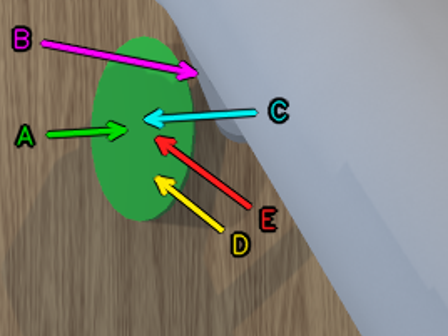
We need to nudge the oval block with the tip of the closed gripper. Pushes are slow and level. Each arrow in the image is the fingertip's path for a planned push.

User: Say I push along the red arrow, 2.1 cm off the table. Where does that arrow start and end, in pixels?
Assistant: From (248, 206) to (158, 139)

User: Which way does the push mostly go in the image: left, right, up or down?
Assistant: left

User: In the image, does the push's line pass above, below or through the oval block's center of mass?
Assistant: Through it

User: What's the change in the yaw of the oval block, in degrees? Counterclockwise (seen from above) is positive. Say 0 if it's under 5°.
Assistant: 0
